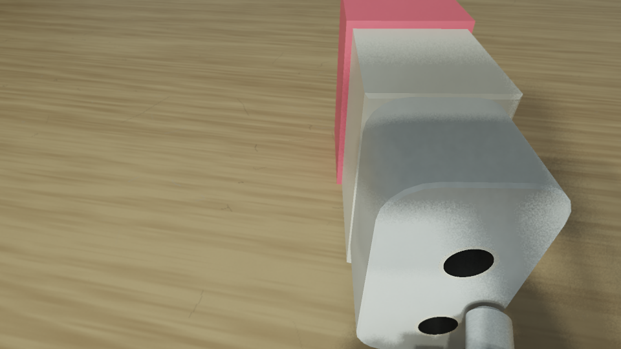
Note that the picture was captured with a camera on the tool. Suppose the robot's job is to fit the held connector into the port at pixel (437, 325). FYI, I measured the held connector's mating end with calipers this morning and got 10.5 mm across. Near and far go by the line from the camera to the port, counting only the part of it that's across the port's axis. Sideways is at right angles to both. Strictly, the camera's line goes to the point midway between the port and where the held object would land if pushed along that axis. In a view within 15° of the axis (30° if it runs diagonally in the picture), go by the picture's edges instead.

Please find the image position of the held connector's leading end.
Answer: x=488, y=314
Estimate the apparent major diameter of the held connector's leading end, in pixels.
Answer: 32 px
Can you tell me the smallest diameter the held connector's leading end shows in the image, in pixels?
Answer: 16 px
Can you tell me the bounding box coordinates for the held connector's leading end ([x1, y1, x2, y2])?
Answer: [472, 306, 504, 322]
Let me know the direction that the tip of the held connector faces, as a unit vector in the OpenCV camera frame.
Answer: [0.32, -0.64, 0.70]
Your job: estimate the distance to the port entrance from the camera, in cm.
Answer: 11.6 cm
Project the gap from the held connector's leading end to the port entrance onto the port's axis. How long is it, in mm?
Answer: 2.8 mm
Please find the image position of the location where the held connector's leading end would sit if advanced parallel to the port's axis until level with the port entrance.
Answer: x=484, y=304
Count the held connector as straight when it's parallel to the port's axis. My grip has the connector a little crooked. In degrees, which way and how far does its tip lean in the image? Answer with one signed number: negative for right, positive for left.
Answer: -15.9°
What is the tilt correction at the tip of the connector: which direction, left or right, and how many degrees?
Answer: Left, 15.9°
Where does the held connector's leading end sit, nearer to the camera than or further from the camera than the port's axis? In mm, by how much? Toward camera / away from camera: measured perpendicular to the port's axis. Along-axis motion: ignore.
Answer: nearer, 7.9 mm
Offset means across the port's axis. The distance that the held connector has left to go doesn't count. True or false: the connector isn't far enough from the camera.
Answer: True
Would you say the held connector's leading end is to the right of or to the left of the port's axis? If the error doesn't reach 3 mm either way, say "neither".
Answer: right
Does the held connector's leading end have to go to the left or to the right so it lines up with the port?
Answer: left
